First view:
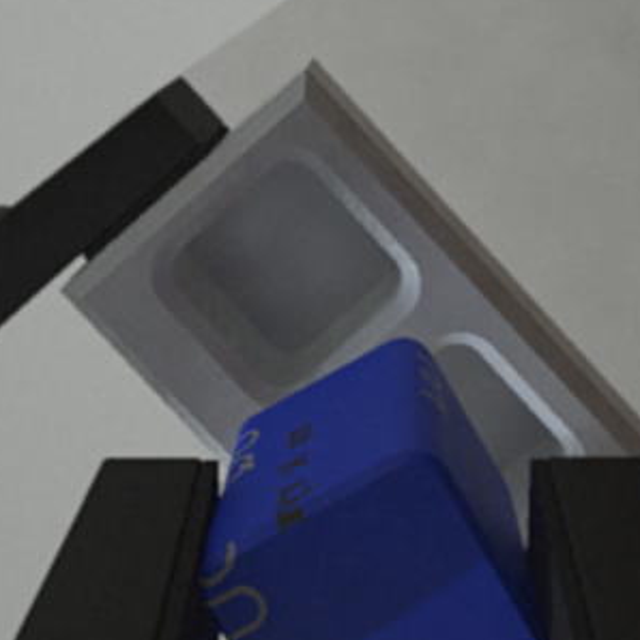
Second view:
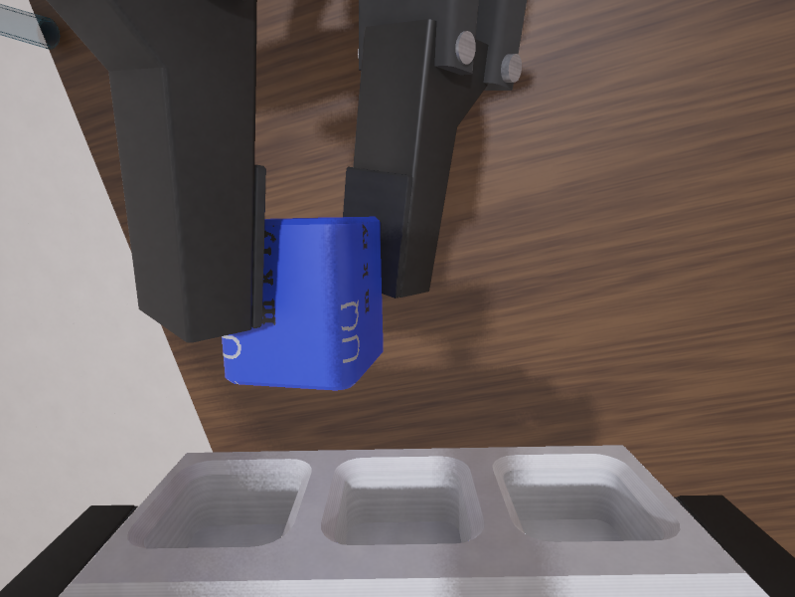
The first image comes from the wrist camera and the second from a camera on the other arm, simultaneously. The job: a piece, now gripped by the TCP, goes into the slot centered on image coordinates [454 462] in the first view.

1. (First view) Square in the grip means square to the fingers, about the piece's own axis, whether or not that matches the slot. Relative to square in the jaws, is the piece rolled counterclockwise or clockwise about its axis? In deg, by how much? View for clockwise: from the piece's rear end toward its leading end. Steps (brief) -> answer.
Across its leading end, its midline runs from (287, 514) to (461, 419)
Square in the fingers, that would run from (273, 467) to (474, 466)
So it's rolled about 29° counterclockwise
Answer: Counterclockwise, 29 deg

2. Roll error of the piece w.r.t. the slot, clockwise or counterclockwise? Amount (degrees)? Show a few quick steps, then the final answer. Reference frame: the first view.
Across its leading end, its midline runs from (287, 514) to (461, 419)
Matched to the slot, that would run from (299, 530) to (448, 402)
So it's rolled about 12° clockwise
Answer: Clockwise, 12 deg

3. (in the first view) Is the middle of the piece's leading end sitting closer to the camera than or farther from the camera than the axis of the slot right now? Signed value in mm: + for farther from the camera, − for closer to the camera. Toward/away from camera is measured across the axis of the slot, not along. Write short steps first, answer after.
The first view: leading end at (373, 466), slot at (454, 462)
The second view: leading end at (310, 366), slot at (402, 494)
Let g be the gap along the axis, d the offset away from the first view's camera, and s the offset to the right in the first view
s ≈ -8.6 mm
In the first view it looks -0.7 mm out along the axis: 0.45 g + 0.89 d + 0.06 s = -0.7
In the second view it looks 19.7 mm out along the axis: 0.85 g - 0.32 d + 0.43 s = 19.7
Solving: g = 23.1 mm, d = -11.9 mm
Answer: -11.9
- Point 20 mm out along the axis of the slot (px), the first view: (470, 558)
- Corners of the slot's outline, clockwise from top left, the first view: (326, 455), (461, 337), (582, 469), (446, 584)
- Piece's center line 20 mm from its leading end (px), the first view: (374, 593)
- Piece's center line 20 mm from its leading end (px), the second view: (303, 244)
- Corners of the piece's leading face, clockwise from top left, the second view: (224, 383), (282, 348), (381, 352), (347, 391)
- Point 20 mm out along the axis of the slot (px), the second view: (399, 383)
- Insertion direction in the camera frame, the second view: [0.02, 0.98, 0.18]
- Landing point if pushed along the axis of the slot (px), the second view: (317, 494)
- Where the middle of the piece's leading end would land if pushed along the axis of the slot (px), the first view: (373, 372)
